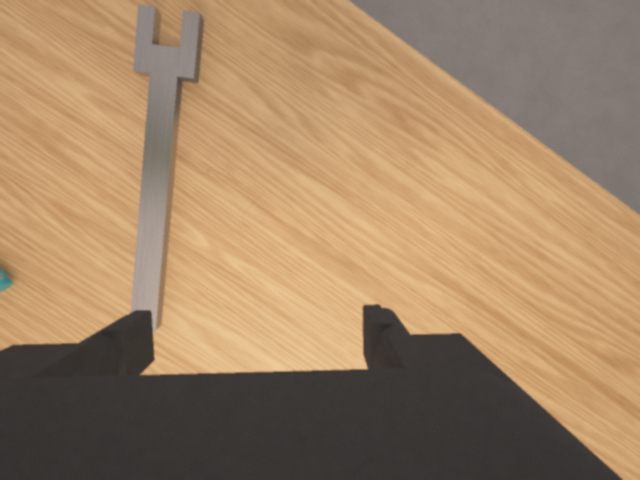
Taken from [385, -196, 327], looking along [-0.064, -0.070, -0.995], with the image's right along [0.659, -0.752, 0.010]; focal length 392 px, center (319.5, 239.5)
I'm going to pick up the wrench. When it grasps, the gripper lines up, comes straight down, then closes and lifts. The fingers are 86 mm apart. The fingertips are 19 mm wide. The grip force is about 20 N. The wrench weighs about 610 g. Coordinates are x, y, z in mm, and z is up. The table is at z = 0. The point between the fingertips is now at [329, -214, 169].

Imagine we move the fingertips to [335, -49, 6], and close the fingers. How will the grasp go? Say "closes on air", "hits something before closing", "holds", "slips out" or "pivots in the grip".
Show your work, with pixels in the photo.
Open fingertips: [80, 129] and [189, 126]
Their height above the table: 6 mm
Way in: clear.
The fingers overlap it by 6 mm from their tips.
Width at the pads: 21 mm
Once gripped, the pads press on it head-on.
Weight: about 610 g
Center of mass: [159, 162], 28 mm horizontally from the middle of where it's gripped
The pads can hold that.
Answer: holds
